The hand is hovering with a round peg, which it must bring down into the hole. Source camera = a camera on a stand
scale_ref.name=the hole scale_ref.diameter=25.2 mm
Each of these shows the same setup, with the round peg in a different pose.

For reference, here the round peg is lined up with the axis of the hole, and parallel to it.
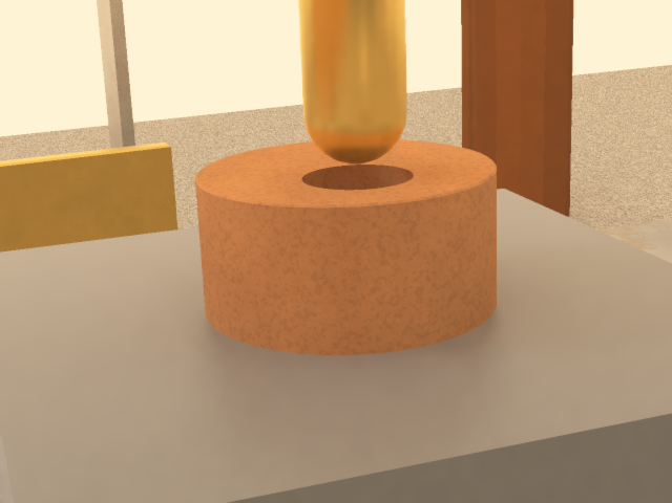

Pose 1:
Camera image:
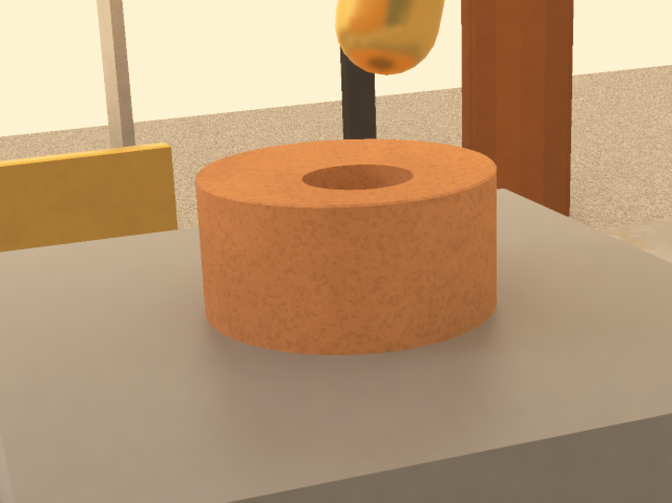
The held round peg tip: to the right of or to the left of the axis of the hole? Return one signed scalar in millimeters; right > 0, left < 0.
5.0
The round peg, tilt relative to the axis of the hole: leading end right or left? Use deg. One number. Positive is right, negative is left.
-13
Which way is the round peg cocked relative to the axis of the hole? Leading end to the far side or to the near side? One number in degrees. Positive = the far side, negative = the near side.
-6
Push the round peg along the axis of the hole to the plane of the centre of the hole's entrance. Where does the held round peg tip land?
(379, 174)

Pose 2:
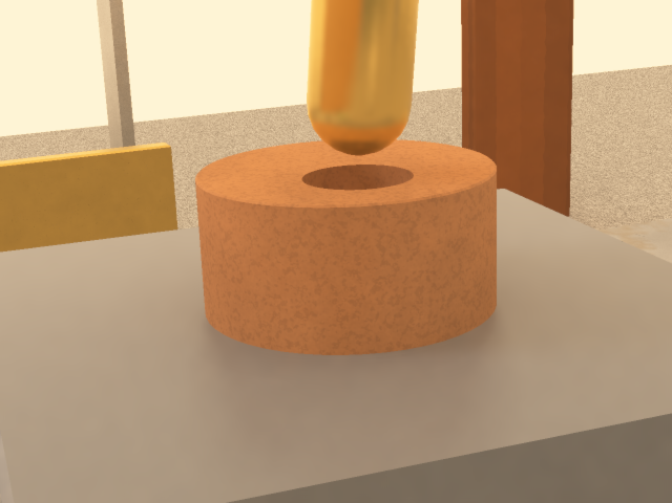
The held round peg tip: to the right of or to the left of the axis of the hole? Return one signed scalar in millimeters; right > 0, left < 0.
-0.2
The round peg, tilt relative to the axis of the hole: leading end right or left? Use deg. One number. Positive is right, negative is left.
-5
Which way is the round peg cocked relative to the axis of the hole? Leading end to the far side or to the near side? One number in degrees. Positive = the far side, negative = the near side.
-1
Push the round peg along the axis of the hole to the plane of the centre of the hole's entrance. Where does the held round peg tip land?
(356, 179)
